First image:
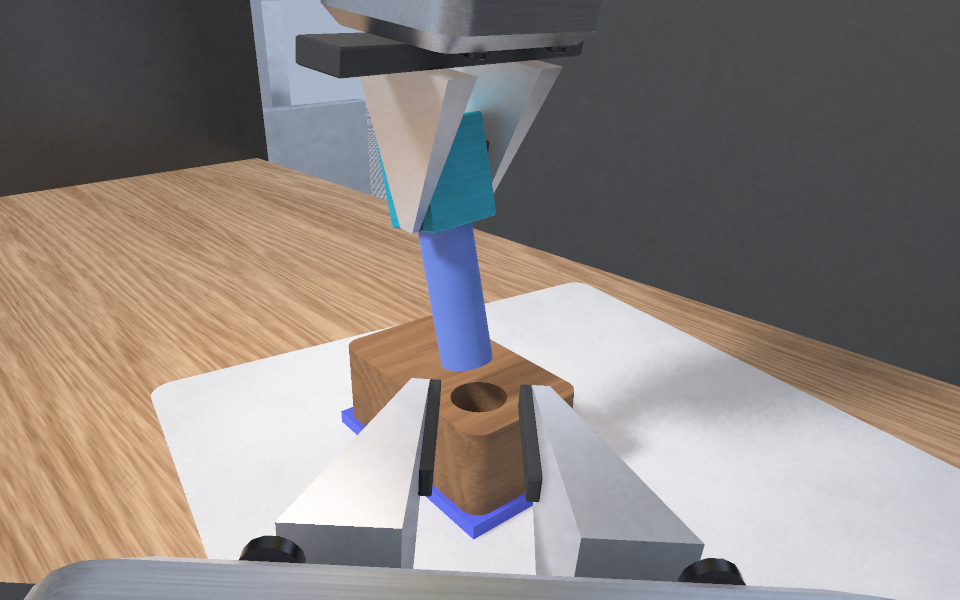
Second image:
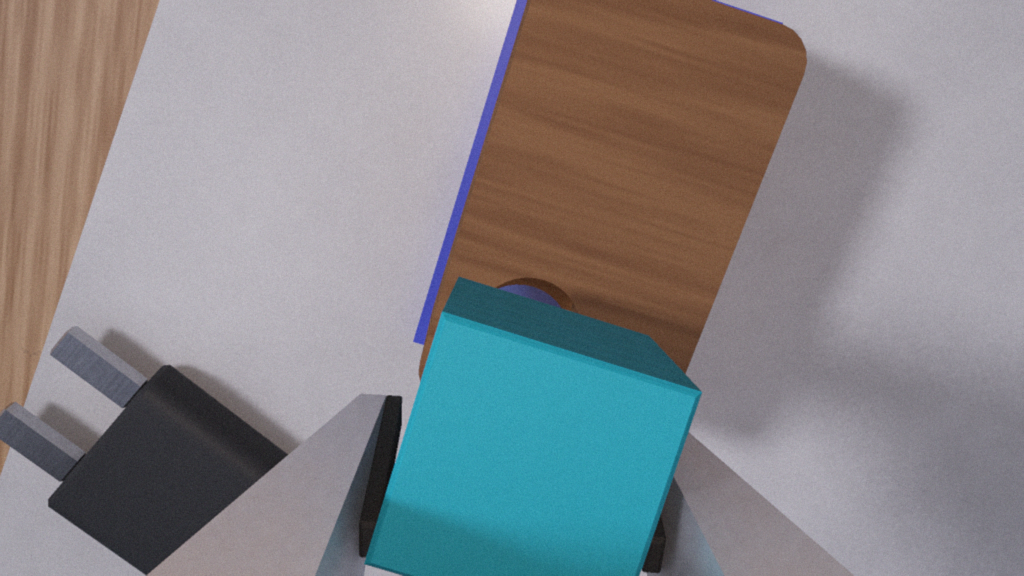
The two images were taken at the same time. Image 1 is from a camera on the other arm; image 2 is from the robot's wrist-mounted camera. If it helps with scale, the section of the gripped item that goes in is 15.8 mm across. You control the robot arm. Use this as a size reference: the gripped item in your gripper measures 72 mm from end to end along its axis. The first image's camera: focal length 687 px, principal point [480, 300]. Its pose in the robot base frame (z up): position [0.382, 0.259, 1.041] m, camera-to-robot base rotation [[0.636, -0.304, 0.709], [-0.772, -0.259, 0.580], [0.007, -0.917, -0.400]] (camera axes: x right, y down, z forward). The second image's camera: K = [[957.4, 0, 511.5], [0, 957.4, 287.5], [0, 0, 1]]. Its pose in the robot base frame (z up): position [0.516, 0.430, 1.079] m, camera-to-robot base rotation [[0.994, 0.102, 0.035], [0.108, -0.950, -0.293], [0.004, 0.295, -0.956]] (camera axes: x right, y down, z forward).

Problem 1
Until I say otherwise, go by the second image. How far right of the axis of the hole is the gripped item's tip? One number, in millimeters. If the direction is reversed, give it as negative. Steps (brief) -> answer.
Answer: Leading end at [518, 335], hole at [527, 328]
Gap along the axis ≈ 12.6 mm
Pushed straight in, it lands at [517, 309]
Its miss has a component of 8.9 px left
Scale that way ≈ 5.97 px/mm
Offset = 8.9 / 5.97 = 1.5 mm
Final answer: -1.5
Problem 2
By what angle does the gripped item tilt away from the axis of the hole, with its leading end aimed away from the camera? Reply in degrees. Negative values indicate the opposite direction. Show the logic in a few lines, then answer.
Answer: If it were straight, the gripped item would be seen about 20° from end-on
It's seen about 9° from end-on
Its tail end leans 20 - 9 = 11° towards the camera, so its leading end points away from the camera
Final answer: +11
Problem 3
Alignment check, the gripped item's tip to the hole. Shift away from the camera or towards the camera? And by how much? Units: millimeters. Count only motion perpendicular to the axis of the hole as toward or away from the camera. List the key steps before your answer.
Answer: The second image: leading end at [518, 335], hole at [527, 328]
The first image: leading end at [467, 360], hole at [478, 396]
Let g be the gap along the axis, d the offset away from the second image's camera, and s the offset to the right in the second image
s ≈ -1.5 mm
In the second image it looks 1.0 mm out along the axis: 0.34 g + 0.94 d + 0.01 s = 1.0
In the first image it looks 11.0 mm out along the axis: 0.85 g - 0.27 d + 0.45 s = 11.0
Solving: g = 12.6 mm, d = -3.5 mm
Final answer: 3.5 mm away
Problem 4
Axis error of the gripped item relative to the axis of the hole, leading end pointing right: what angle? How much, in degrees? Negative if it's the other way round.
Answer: -1
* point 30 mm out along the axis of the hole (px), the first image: [479, 309]
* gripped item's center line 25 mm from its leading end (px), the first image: [454, 282]
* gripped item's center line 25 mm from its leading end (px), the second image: [521, 366]
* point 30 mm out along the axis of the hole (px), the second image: [531, 401]
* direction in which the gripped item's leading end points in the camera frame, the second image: [-0.01, -0.11, 0.99]
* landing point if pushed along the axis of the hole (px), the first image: [467, 395]
